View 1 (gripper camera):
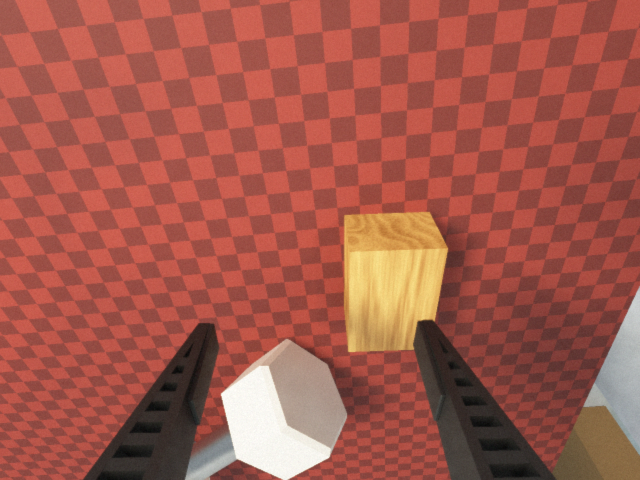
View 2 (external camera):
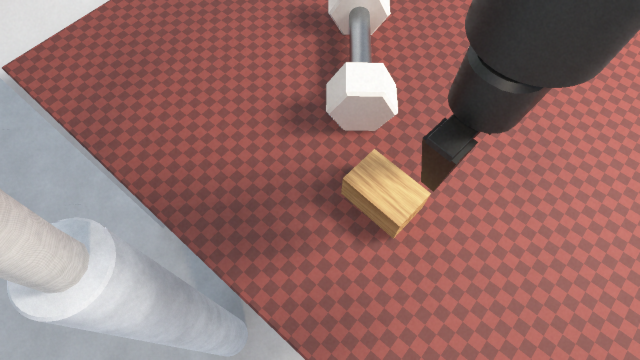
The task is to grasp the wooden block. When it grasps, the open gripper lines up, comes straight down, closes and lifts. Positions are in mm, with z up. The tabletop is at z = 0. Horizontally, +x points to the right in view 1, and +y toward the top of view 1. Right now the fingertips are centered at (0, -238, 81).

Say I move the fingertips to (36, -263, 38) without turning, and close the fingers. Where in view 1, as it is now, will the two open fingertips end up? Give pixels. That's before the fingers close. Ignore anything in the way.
(319, 302) and (462, 300)

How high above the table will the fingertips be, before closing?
38 mm

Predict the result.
The fingers miss it, and close on air.

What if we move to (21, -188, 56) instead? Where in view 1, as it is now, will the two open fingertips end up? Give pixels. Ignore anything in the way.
(273, 169) and (481, 167)

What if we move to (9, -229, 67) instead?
(245, 288) and (433, 286)

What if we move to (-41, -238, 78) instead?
(99, 329) and (294, 326)

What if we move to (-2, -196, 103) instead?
(163, 284) and (449, 280)

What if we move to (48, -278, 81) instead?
(351, 403) and (520, 400)

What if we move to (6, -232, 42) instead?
(248, 255) and (410, 253)

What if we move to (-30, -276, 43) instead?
(181, 330) and (324, 328)

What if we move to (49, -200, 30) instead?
(351, 171) and (520, 169)
